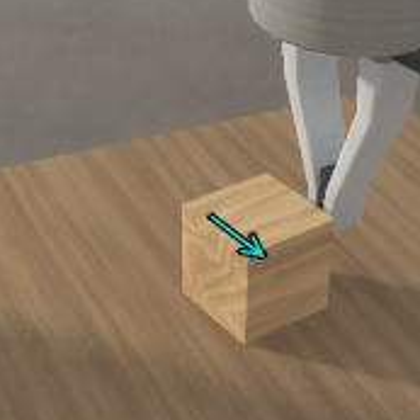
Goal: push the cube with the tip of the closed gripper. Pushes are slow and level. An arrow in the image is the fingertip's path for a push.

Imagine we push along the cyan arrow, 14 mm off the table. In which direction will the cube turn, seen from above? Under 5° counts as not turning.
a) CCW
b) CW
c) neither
b
